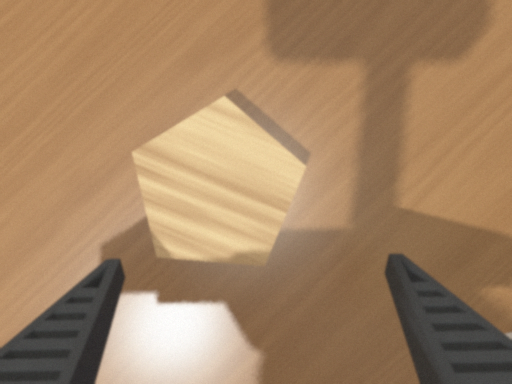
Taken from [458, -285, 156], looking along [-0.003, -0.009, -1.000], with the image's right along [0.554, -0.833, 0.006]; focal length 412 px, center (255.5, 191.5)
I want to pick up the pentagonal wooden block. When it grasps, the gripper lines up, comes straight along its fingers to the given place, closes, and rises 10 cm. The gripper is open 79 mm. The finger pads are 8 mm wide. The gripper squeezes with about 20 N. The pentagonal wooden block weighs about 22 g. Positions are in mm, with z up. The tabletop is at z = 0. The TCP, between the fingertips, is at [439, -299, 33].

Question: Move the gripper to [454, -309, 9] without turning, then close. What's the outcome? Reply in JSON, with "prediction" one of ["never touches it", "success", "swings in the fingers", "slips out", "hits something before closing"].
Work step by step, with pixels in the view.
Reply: Open fingertips: [192, 237] and [414, 233]
Their height above the table: 9 mm
Way in: a finger hits the pentagonal wooden block at [190, 259].
Answer: {"prediction": "hits something before closing"}

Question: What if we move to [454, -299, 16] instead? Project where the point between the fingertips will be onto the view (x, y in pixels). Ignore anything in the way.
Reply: [278, 220]

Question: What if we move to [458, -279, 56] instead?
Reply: [229, 175]
